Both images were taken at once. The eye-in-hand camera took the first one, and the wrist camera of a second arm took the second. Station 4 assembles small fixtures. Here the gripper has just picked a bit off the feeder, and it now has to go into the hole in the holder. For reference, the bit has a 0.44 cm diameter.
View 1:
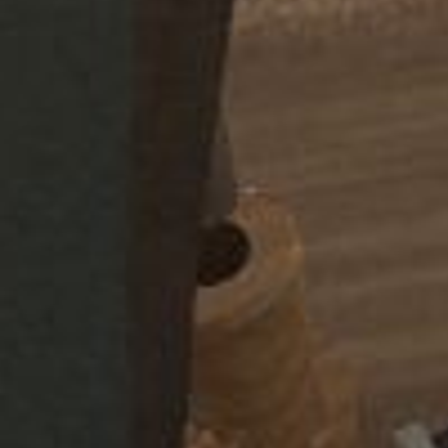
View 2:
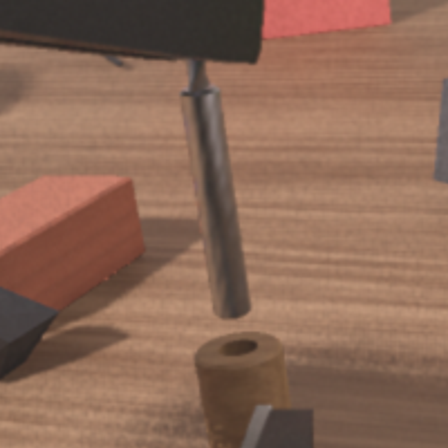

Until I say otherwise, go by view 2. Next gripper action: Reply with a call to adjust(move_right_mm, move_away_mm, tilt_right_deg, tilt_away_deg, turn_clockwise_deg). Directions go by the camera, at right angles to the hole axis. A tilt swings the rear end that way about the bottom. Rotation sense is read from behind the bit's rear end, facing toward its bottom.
adjust(-0.1, -0.1, 0, 0, 0)
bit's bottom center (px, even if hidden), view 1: [201, 203]
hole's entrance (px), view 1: [210, 252]
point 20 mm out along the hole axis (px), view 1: [164, 17]
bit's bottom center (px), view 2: [233, 313]
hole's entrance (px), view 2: [237, 347]
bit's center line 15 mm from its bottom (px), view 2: [214, 188]
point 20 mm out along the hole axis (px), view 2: [212, 182]
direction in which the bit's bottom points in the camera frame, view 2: [0.09, 0.91, 0.40]
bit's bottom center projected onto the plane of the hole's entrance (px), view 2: [238, 347]
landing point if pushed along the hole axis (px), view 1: [210, 251]
